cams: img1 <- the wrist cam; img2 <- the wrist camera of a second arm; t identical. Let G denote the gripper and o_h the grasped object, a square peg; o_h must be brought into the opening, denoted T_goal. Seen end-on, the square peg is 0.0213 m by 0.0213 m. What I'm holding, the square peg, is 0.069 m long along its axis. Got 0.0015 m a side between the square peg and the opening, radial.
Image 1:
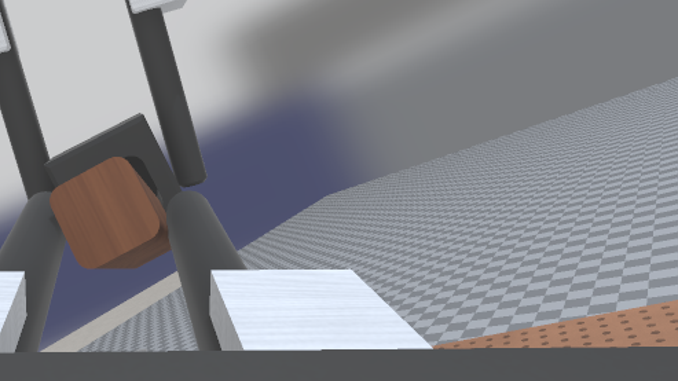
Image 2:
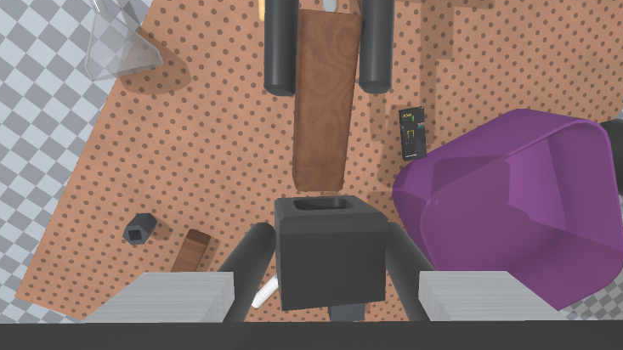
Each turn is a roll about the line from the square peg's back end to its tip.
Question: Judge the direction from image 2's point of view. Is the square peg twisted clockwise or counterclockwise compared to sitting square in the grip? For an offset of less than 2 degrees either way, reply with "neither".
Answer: counterclockwise
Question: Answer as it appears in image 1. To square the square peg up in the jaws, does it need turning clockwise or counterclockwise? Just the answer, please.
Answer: clockwise
